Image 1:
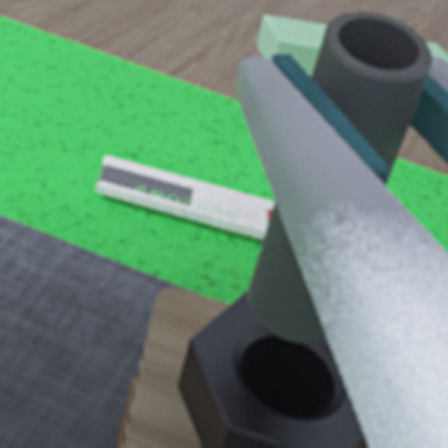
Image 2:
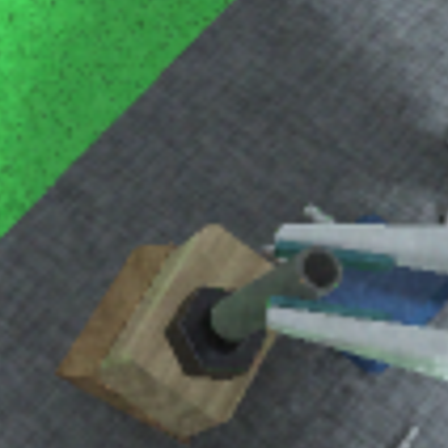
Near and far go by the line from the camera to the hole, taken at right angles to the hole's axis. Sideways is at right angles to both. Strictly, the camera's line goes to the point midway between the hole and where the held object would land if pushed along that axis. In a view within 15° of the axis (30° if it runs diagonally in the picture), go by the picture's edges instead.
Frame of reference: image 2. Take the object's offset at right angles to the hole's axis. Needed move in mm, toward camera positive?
-2.7 mm
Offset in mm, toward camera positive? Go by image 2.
2.7 mm
